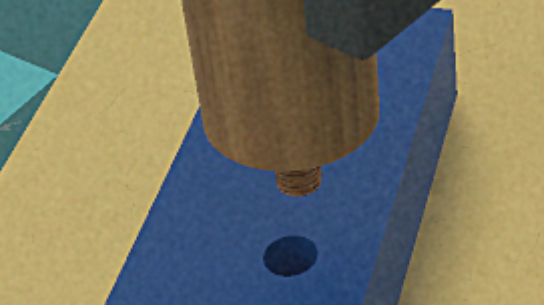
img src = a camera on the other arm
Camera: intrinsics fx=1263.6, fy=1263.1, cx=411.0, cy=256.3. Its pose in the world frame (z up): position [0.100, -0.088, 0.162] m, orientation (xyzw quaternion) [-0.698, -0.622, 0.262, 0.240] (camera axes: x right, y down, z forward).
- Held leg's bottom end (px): (299, 182)
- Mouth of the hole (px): (290, 255)
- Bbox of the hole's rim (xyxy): [263, 235, 317, 276]
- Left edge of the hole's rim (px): (263, 261)
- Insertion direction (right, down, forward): [0.07, 0.66, 0.75]
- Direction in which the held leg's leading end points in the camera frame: [0.02, 0.70, 0.71]
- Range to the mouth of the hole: 16.7 cm
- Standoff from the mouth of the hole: 9.3 mm
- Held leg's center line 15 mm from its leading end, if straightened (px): (282, 93)
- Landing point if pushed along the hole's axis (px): (308, 231)
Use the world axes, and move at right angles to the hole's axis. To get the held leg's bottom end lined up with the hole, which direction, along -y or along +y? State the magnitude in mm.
2.5 mm -y
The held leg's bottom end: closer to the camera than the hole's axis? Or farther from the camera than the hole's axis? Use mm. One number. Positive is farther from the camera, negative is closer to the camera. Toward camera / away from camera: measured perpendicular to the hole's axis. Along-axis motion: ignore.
3.8
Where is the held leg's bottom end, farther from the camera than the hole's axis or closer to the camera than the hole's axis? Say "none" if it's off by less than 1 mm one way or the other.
Farther
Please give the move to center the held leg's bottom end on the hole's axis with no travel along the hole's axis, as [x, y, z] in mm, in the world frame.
[4.1, -2.5, 0.0]
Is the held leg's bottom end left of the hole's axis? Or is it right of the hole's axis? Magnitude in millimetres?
3.0 mm right
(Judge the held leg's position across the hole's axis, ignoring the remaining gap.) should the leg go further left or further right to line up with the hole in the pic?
further left
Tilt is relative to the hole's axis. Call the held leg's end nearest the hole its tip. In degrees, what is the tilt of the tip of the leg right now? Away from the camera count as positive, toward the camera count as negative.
-2°
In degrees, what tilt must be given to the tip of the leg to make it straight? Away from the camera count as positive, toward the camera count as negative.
+2°
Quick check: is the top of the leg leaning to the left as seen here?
No.
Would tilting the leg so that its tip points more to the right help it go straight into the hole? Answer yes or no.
yes
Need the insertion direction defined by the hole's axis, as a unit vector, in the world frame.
[0.00, 0.00, -1.00]
